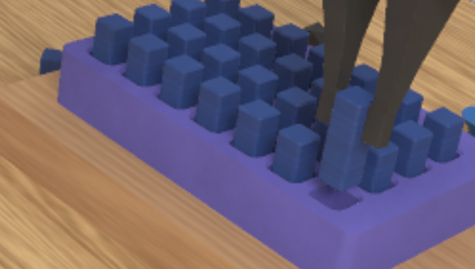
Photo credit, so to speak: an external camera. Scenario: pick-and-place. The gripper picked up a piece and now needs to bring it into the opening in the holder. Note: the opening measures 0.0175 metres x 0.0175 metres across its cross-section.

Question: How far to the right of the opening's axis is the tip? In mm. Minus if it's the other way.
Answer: 0.7
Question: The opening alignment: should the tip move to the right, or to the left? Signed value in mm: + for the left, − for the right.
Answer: 0.7
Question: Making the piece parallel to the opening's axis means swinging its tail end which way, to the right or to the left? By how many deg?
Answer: 0 deg
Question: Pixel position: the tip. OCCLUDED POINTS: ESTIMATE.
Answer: (338, 181)
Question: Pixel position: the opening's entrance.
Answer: (334, 194)
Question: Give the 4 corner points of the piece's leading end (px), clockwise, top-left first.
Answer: (318, 178), (337, 170), (359, 184), (340, 192)
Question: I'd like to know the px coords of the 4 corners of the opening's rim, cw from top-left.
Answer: (305, 190), (332, 179), (362, 198), (336, 210)
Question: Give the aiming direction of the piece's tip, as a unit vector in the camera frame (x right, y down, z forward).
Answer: [-0.17, 0.87, 0.46]
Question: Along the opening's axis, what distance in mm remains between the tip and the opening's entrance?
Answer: 7.0 mm
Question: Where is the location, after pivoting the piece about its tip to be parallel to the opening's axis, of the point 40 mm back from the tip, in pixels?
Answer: (357, 98)
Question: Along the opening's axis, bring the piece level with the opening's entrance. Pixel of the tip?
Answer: (335, 195)
